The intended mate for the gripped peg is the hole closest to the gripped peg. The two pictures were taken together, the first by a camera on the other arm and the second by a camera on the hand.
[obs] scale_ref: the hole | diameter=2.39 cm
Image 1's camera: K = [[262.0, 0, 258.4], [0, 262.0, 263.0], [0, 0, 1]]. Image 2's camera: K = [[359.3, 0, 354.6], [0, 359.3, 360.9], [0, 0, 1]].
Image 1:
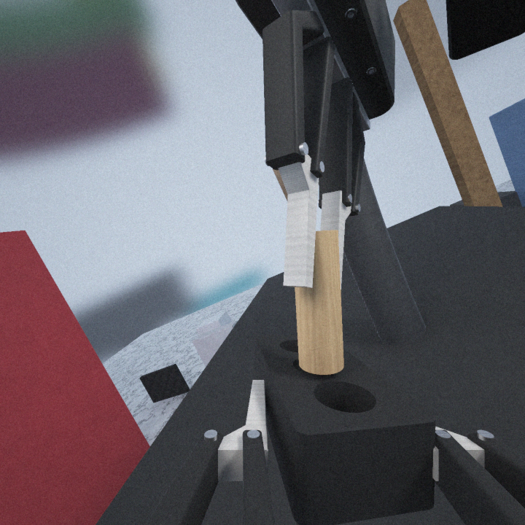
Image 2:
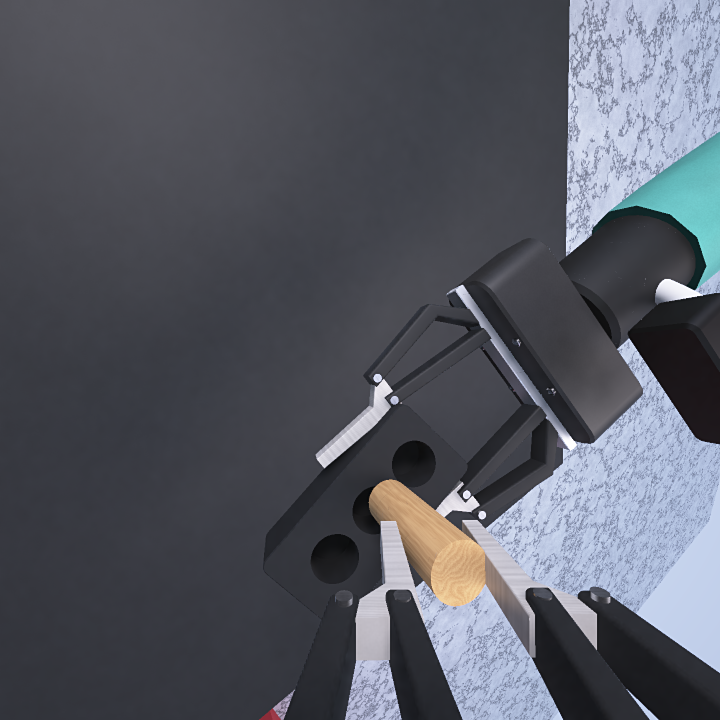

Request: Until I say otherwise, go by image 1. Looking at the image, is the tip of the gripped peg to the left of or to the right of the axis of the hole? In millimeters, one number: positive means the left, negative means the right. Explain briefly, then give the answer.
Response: Leading end at (321, 364), hole at (316, 365)
Gap along the axis ≈ 3.8 mm
Pushed straight in, it lands at (320, 371)
Its miss has a component of 4.7 px to the right
Scale that way ≈ 2.06 px/mm
Offset = 4.7 / 2.06 = 2.3 mm
Answer: -2.3
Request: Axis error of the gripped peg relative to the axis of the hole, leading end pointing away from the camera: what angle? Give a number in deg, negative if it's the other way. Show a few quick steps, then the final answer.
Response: If it were straight, the gripped peg would be seen about 68° from end-on
It's seen about 65° from end-on
Its tail end leans 68 - 65 = 3° nearer to the camera, so its leading end points further from the camera
Answer: 3
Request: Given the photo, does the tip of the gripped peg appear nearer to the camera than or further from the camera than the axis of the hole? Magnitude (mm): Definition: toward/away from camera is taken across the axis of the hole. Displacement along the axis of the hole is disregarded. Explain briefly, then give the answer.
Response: Image 1: leading end at (321, 364), hole at (316, 365)
Image 2: leading end at (389, 501), hole at (375, 510)
Let g be the gap along the axis, d the offset away from image 1's camera, and s the offset to the right in image 1
s ≈ 2.3 mm
In image 1 it looks 0.7 mm out along the axis: 0.93 g + 0.37 d = 0.7
In image 2 it looks 7.8 mm across the axis (right is positive): -0.99 d + 0.16 s = 7.8
Solving: g = 3.7 mm, d = -7.5 mm
Answer: 7.5 mm nearer
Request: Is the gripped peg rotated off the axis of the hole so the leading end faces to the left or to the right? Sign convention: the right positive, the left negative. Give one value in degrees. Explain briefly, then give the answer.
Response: Leading end at (321, 364)
50 mm back along its center line: (316, 261)
If it were straight, that would be at (321, 261)
The difference has a component of 5.8 px to the left
At about 2.15 px/mm, that's 5.8 / 2.15 = 2.7 mm
Its tail end leans asin(2.7 / 50) = 3° that way, so its leading end points to the right
Answer: 3
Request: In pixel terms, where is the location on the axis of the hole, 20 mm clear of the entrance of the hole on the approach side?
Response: (316, 326)
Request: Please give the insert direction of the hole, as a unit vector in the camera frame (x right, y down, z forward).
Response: [0.00, 1.00, 0.02]
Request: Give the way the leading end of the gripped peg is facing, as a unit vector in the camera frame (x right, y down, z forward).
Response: [0.06, 1.00, 0.06]
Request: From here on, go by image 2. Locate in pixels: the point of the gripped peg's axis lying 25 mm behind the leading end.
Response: (410, 522)
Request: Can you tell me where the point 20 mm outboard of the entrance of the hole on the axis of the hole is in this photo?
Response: (387, 526)
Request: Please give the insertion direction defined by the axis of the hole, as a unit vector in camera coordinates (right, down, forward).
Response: [-0.20, 0.04, 0.98]
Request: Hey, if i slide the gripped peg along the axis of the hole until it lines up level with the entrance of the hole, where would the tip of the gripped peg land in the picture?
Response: (386, 498)
